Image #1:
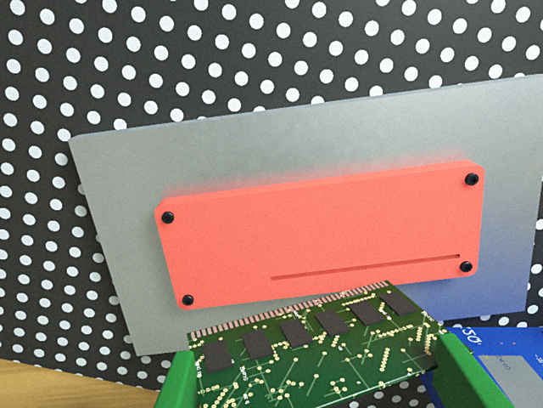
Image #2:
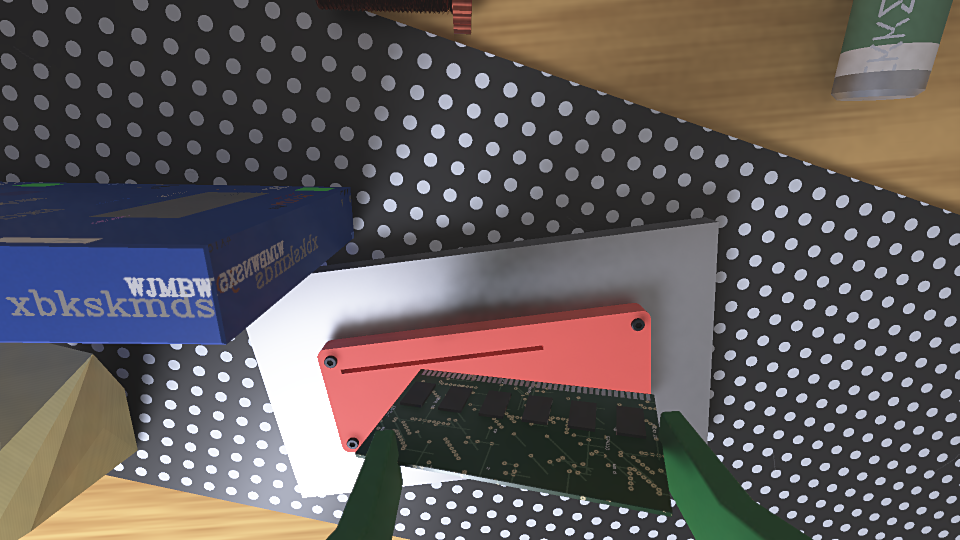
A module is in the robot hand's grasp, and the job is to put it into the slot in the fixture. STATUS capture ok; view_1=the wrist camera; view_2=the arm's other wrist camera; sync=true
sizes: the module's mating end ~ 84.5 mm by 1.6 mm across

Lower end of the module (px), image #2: [527, 382]
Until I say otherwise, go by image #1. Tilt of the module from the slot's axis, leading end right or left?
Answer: Left
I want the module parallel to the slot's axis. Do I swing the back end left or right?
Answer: Left
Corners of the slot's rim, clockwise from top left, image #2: [344, 369], [539, 345], [539, 350], [345, 373]
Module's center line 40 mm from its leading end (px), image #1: [345, 380]
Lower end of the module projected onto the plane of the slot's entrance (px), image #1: [290, 275]
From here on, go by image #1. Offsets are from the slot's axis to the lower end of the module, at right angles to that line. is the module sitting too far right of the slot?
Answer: no
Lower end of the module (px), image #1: [294, 305]
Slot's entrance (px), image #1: [364, 267]
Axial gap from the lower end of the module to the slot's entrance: 22.6 mm
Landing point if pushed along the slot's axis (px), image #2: [521, 351]
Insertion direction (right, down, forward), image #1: [-0.02, -0.35, 0.93]
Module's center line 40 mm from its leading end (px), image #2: [501, 464]
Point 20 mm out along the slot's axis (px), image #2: [437, 387]
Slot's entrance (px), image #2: [441, 359]
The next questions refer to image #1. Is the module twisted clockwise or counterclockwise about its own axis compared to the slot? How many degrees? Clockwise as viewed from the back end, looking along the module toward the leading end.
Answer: Clockwise, 3.4°
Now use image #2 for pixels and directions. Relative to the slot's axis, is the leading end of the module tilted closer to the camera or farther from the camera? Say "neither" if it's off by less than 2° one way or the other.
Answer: neither
